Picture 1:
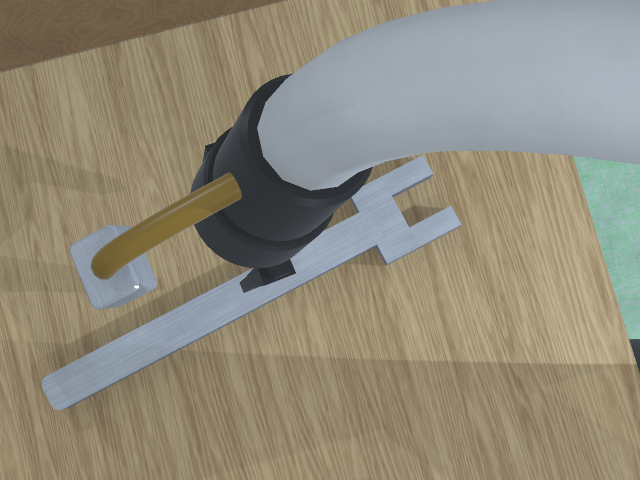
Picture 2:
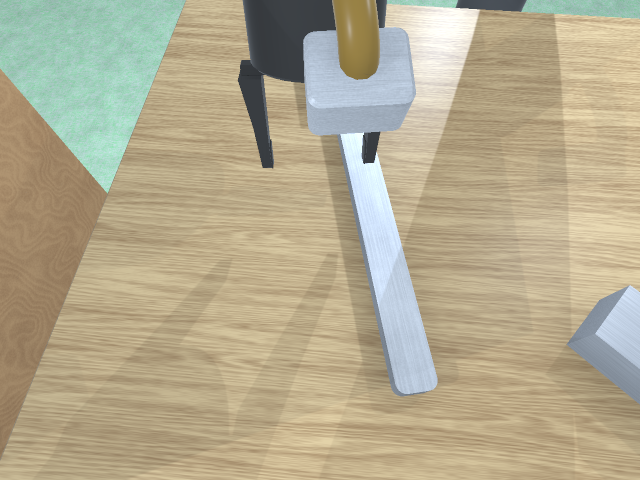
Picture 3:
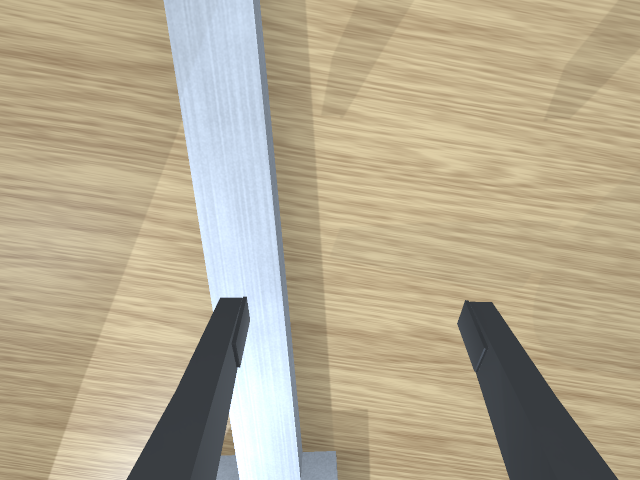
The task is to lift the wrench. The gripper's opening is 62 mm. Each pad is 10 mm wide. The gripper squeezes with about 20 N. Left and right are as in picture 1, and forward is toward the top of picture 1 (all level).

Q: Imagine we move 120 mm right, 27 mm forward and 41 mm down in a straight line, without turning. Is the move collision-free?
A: No
